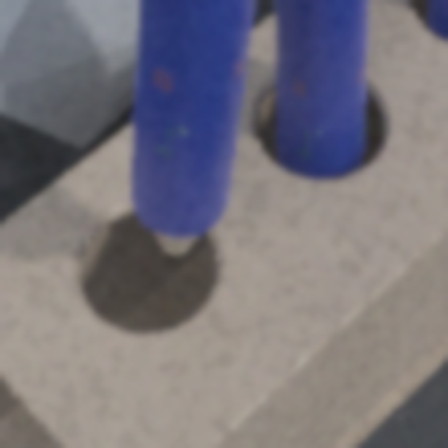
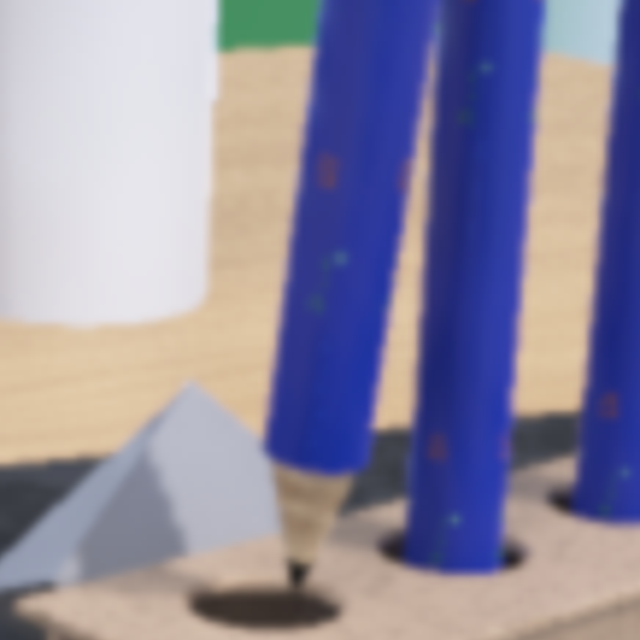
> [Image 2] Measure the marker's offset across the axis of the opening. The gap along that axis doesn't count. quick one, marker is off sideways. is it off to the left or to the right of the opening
to the right
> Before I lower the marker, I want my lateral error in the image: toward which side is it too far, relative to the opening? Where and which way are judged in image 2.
The right.
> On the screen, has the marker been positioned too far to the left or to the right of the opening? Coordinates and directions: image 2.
It has been positioned too far to the right.
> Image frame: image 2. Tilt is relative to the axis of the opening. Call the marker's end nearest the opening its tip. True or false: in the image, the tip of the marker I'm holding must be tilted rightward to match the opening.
True
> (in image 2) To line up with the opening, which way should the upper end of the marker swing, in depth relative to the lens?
Away from the lens
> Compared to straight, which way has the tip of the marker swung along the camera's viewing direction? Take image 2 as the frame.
Away from the camera
